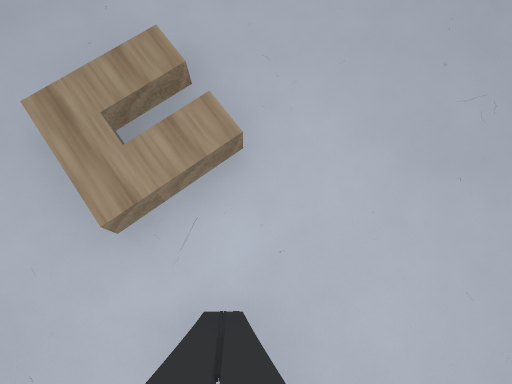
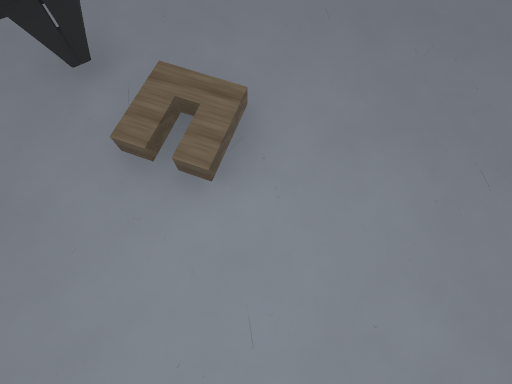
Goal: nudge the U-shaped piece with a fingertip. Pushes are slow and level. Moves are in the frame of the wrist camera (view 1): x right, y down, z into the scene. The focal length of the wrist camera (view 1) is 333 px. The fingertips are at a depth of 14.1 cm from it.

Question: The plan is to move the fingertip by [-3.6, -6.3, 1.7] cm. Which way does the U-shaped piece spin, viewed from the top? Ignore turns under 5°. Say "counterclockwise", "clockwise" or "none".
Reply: none

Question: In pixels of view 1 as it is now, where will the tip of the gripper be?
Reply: [150, 168]

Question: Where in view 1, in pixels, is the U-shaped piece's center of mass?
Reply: [132, 129]

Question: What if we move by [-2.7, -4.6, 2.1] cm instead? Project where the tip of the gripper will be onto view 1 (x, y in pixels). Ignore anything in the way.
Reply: [173, 204]

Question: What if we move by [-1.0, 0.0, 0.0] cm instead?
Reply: [199, 314]
